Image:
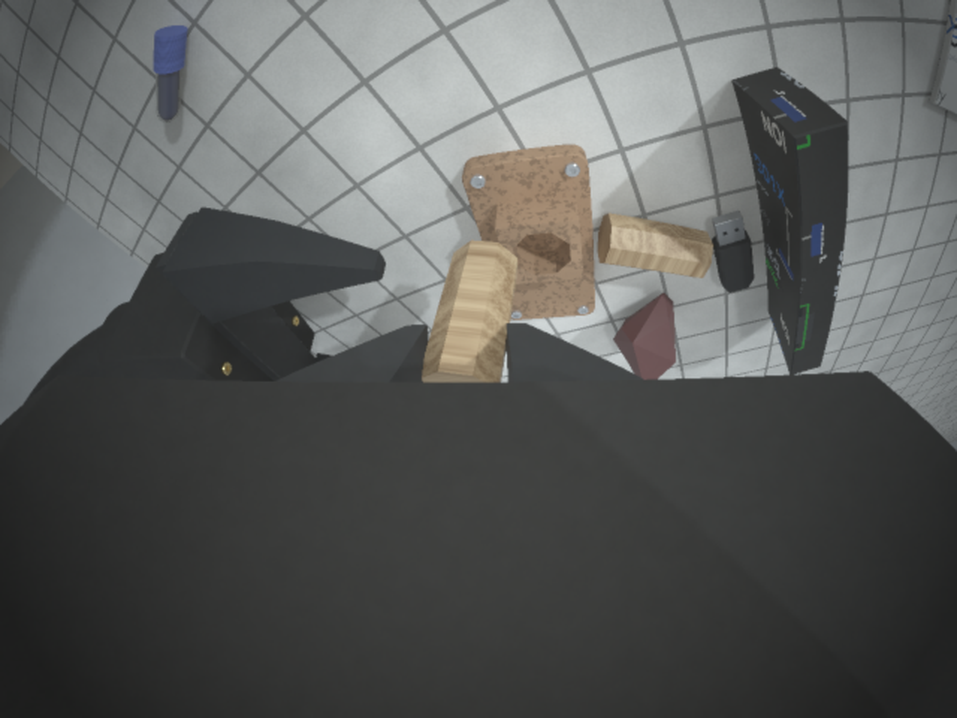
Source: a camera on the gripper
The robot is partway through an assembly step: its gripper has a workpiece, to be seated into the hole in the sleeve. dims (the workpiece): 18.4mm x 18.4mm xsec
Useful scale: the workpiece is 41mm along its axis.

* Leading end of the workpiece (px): x=485, y=264
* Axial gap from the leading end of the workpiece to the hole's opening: 17 mm
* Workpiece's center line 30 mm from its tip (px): x=467, y=351
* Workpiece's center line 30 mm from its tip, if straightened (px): x=476, y=351
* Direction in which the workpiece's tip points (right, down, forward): [0.16, -0.85, 0.50]
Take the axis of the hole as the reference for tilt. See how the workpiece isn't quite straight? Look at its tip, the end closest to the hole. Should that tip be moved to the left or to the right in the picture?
Left
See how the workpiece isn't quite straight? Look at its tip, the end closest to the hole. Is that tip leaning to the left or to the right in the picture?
Right
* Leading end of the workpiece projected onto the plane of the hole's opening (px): x=489, y=228
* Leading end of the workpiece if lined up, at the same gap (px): x=543, y=291
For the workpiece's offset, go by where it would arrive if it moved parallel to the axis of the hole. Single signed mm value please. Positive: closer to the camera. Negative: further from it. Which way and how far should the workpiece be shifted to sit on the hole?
-11
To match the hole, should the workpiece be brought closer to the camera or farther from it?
Farther
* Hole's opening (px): x=542, y=254
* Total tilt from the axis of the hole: 4.5°
